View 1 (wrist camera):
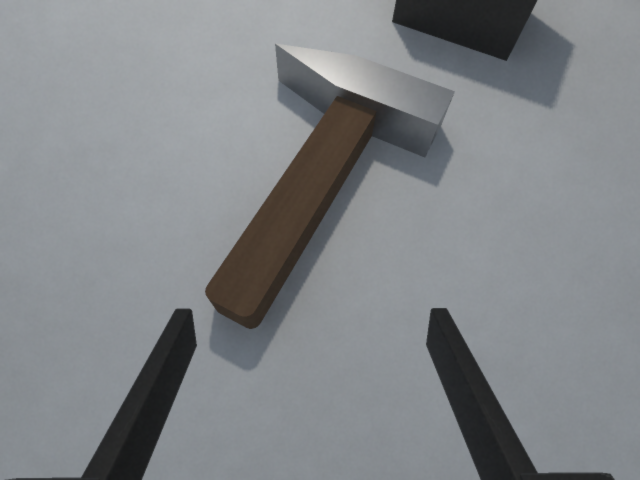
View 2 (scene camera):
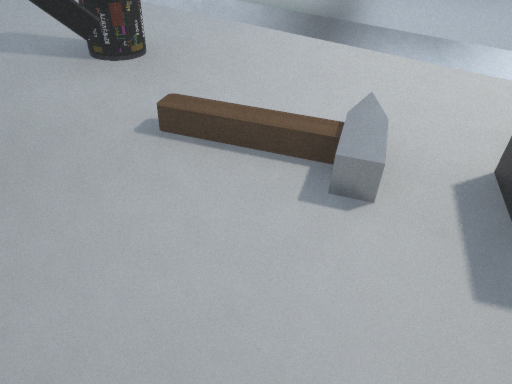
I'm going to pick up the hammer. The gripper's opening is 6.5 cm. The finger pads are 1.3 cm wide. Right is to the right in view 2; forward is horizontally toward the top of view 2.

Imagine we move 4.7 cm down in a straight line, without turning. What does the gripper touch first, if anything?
Nothing
